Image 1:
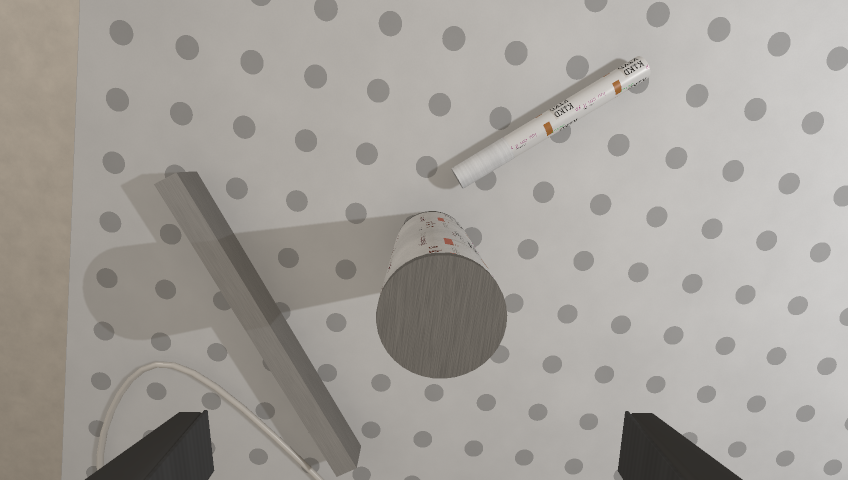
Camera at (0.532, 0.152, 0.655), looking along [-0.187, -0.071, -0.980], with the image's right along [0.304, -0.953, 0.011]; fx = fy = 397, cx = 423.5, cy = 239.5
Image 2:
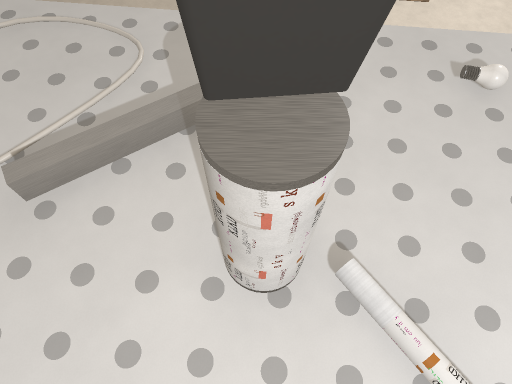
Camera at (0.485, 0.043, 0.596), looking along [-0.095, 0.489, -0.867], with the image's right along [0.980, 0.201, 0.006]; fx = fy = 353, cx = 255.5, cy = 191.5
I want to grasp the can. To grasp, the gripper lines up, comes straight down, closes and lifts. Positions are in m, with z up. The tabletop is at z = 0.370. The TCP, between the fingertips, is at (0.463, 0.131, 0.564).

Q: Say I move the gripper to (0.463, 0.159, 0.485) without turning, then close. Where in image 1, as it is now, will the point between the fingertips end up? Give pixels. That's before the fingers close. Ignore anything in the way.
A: (359, 302)

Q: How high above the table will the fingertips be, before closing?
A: 0.115 m

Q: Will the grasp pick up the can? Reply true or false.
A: false
